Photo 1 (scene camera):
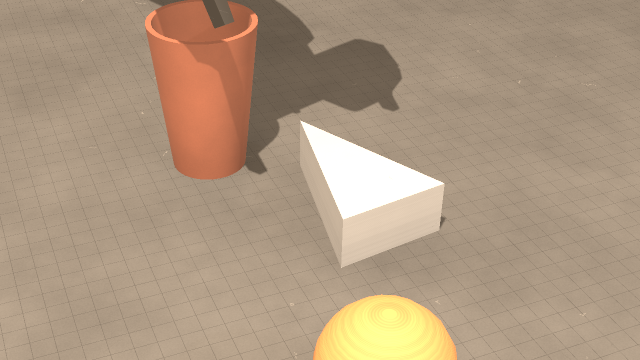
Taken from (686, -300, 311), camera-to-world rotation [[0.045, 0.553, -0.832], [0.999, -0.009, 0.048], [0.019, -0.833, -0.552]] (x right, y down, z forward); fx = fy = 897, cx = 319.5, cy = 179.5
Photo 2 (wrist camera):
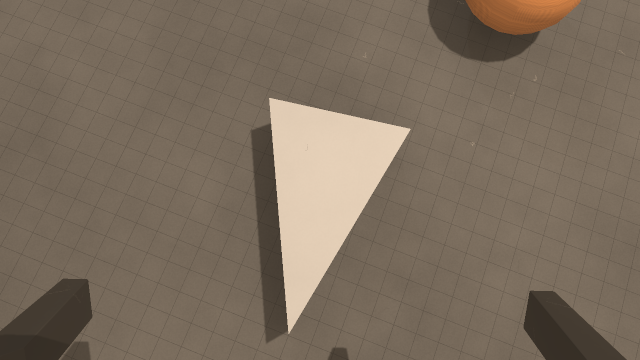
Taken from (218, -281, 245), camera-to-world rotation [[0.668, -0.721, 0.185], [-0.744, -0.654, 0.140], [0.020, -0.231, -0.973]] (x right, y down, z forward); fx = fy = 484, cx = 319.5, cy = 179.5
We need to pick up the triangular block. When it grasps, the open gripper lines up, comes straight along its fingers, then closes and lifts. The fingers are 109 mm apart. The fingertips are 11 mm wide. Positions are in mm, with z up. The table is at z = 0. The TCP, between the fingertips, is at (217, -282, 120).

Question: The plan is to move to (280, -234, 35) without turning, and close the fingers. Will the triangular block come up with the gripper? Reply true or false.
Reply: false

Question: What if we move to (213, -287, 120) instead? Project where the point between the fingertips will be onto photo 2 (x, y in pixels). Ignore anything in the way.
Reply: (316, 330)

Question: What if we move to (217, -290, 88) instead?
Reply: (328, 319)

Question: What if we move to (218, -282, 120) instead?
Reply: (314, 298)
